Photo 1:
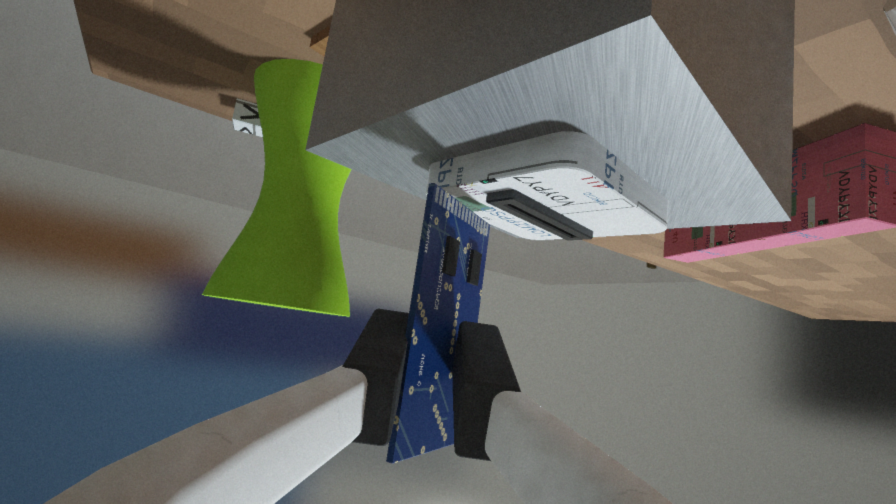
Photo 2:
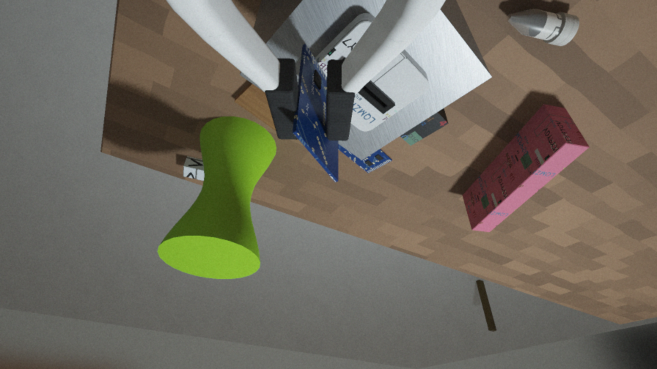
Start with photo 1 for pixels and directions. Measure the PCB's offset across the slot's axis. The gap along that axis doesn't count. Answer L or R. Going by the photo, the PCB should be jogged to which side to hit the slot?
R
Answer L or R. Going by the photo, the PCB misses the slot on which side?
L
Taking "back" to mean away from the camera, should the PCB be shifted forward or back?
back
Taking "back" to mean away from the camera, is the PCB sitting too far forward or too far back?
too far forward
